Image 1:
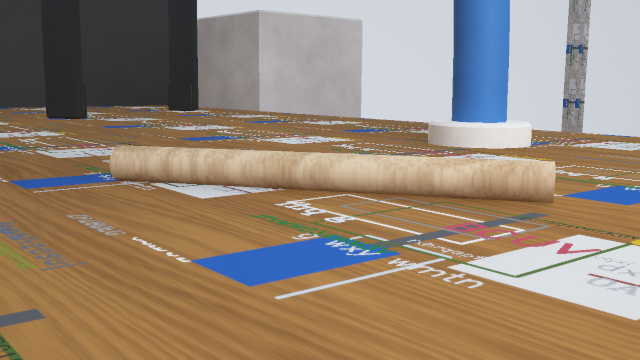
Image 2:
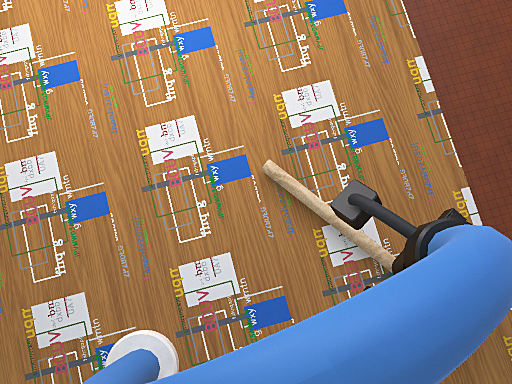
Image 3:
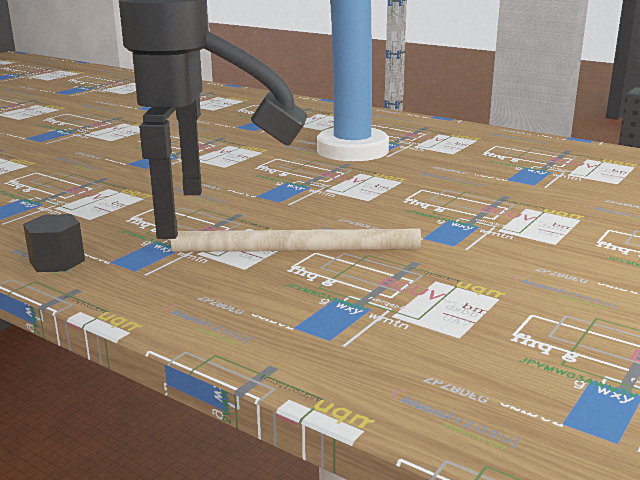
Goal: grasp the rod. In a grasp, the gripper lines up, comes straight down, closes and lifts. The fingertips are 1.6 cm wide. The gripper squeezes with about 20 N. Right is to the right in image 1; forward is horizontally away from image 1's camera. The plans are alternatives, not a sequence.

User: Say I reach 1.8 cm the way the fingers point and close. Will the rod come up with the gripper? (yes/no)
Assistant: no

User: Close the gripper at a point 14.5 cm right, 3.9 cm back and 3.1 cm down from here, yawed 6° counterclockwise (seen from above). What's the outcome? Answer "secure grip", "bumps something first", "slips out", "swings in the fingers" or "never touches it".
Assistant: secure grip

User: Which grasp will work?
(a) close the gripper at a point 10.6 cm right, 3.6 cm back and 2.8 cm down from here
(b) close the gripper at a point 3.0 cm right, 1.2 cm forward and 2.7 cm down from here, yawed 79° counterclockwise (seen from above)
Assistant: (a)

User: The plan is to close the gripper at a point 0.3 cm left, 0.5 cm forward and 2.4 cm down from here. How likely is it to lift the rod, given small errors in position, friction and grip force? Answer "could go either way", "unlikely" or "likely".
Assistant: could go either way

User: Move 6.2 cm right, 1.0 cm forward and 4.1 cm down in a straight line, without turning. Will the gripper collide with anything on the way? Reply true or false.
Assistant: true

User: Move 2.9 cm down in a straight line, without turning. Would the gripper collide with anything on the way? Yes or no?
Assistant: No
